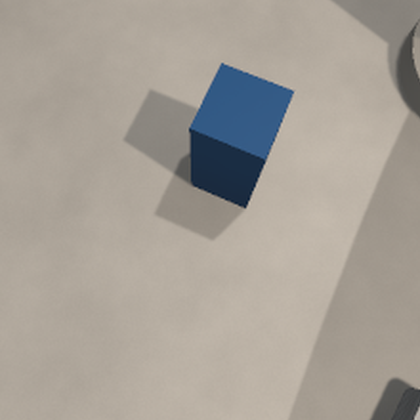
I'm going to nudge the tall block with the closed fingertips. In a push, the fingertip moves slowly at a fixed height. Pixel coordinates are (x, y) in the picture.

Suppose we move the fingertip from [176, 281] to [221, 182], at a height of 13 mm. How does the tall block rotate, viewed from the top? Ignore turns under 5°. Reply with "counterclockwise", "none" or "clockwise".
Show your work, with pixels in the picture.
In the picture, it goes mostly up.
The center of mass is at [235, 145]. Projected to the push's height, it's at [231, 162].
The push's line passes through the center of mass.
Pushing up, through the center of mass, slides it with almost no turn.
Answer: none
